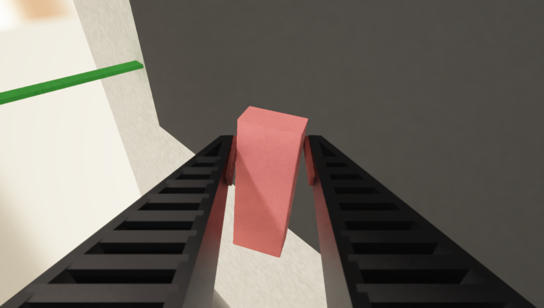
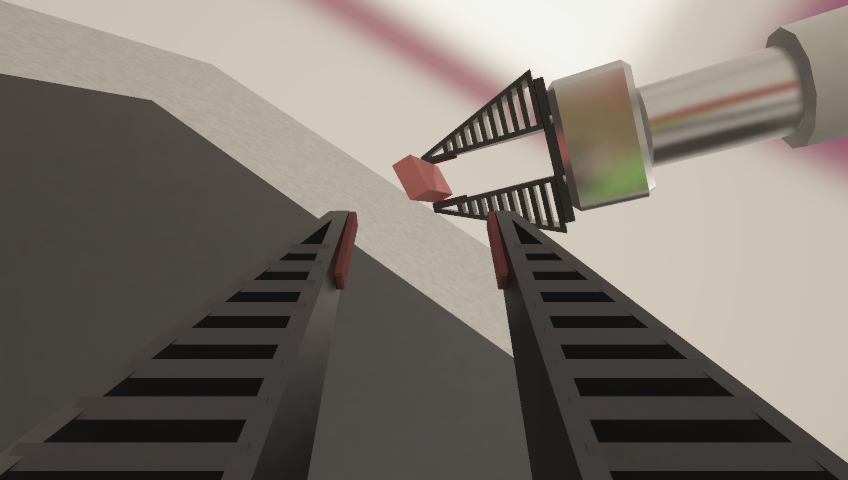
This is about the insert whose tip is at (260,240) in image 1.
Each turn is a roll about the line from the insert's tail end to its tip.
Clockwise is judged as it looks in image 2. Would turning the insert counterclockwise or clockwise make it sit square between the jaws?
Clockwise

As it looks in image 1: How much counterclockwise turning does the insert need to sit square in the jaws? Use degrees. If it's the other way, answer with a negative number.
16
